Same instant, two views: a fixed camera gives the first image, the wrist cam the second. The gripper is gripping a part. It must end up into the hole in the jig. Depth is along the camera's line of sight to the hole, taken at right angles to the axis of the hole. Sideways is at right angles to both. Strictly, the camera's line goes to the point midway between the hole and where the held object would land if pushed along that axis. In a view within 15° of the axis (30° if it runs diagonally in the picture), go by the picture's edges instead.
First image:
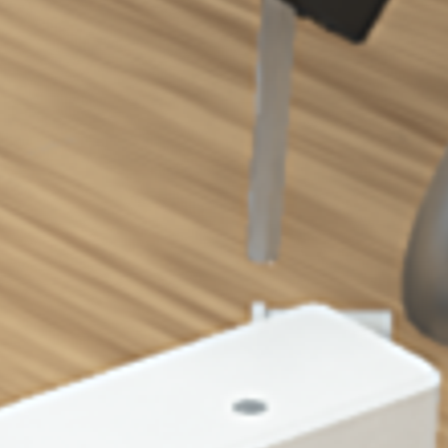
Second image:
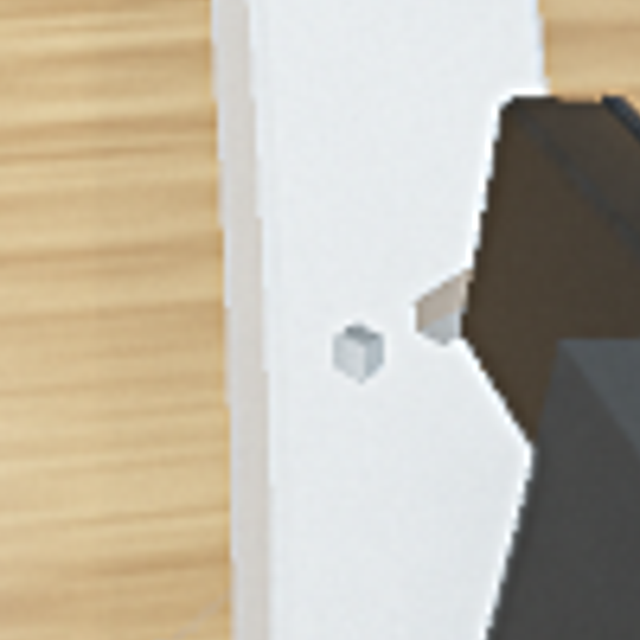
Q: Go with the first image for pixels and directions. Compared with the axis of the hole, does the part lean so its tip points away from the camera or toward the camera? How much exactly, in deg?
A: away, 1°
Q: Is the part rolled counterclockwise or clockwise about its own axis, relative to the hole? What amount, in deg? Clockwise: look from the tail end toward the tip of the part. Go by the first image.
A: Hard to tell from this view: probably between 18° clockwise and 11° counterclockwise. A closer look or another angle would help.
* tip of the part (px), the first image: (262, 256)
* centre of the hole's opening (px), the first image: (249, 407)
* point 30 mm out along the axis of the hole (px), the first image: (258, 221)
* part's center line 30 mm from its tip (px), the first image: (274, 63)
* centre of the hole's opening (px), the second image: (358, 352)
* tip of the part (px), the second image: (439, 315)
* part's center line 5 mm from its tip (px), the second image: (458, 305)
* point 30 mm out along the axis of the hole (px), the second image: (470, 299)
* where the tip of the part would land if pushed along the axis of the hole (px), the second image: (351, 357)
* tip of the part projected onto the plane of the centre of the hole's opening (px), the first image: (255, 408)
